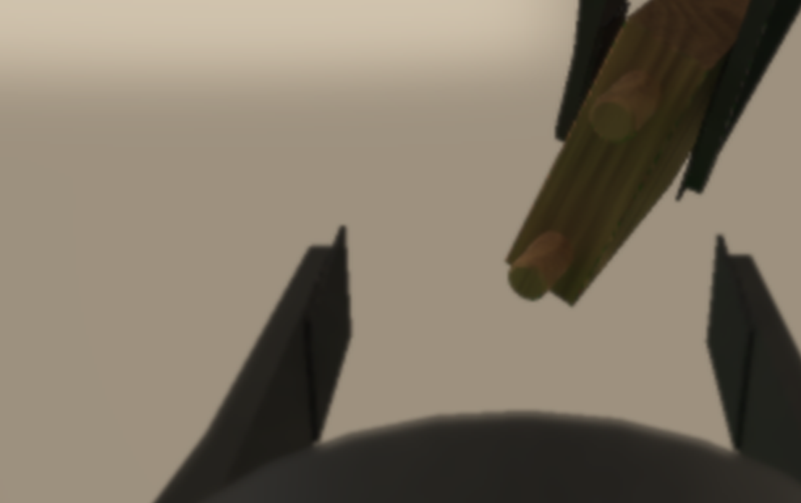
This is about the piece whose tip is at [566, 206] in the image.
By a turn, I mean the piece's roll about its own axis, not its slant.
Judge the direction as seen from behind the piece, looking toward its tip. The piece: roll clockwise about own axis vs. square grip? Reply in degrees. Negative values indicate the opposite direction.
-11

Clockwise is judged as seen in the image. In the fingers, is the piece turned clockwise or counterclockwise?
Clockwise
